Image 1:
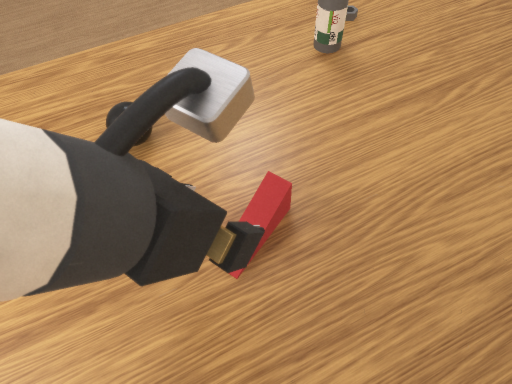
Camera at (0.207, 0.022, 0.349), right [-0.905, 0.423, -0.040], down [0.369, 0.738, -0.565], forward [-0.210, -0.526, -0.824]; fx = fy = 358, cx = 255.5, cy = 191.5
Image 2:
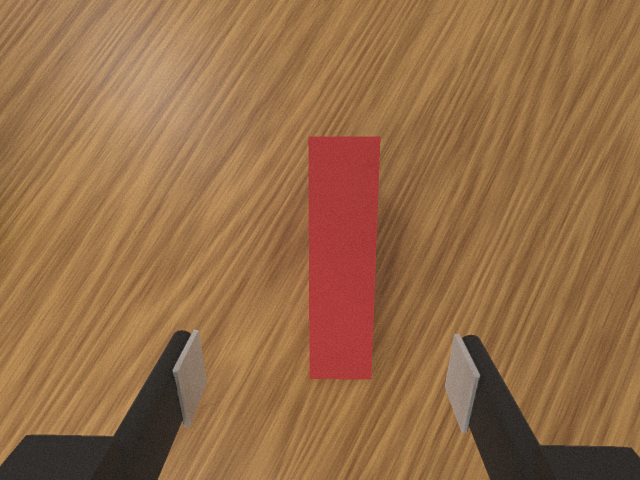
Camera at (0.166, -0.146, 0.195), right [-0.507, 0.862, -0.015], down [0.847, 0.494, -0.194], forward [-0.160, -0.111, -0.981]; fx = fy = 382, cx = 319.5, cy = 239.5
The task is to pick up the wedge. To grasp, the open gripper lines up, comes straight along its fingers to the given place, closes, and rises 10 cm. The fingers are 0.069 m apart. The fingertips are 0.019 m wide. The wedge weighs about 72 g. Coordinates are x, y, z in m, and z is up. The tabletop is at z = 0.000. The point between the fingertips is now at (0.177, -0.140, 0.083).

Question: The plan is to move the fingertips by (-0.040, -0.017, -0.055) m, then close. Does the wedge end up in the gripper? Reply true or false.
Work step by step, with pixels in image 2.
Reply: Open fingertips: (261, 243) and (417, 245)
Their height above the table: 0.028 m
Way in: clear.
The fingers overlap it by 0.005 m from their tips.
Width at the pads: 0.028 m
Once gripped, the pads press on it head-on.
Weight: about 72 g
Center of mass: (341, 238)
The pads can hold that.
Answer: true

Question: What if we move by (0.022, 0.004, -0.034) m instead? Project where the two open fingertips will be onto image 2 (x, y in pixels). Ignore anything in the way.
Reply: (208, 405) and (400, 409)
